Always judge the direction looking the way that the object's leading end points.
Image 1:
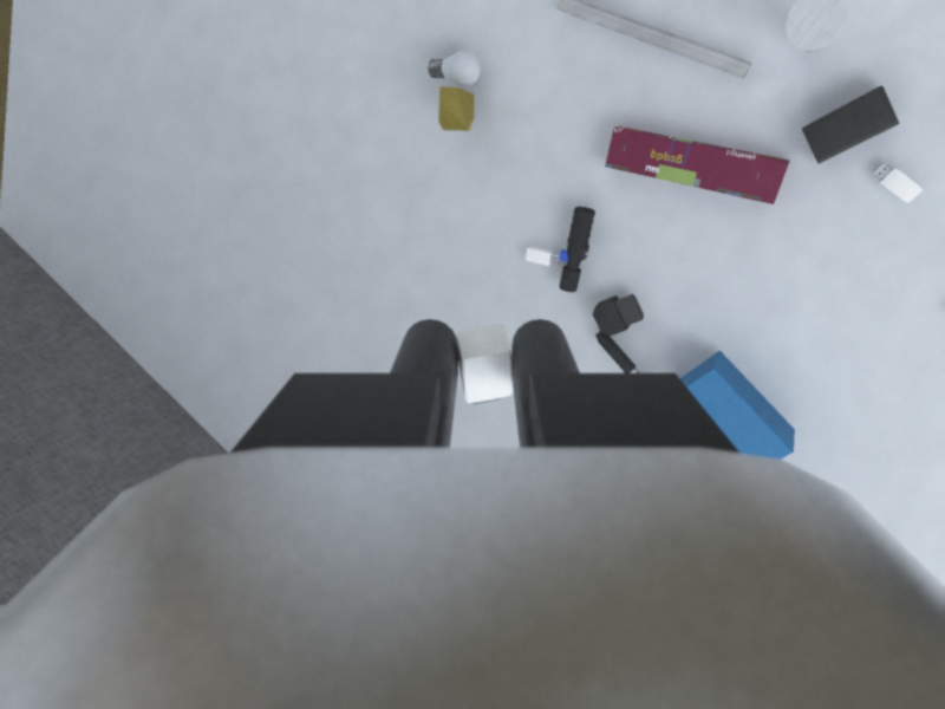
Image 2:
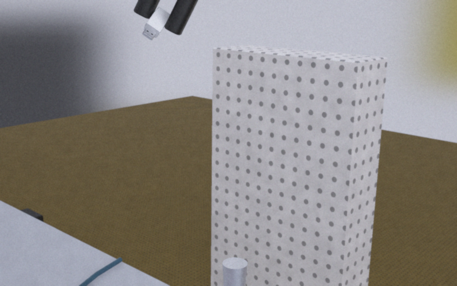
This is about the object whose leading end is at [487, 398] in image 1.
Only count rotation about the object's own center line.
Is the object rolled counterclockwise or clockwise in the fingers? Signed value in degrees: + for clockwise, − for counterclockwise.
-11
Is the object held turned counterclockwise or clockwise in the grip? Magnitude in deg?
Counterclockwise, 11°
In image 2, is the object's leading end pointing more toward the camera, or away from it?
Toward
